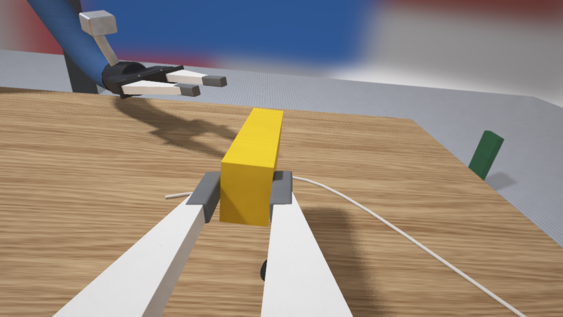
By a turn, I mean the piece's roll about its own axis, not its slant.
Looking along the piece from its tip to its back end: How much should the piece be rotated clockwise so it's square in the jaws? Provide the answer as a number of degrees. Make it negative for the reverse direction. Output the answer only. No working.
+7
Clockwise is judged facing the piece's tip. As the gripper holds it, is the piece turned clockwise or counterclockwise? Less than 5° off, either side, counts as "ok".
counterclockwise
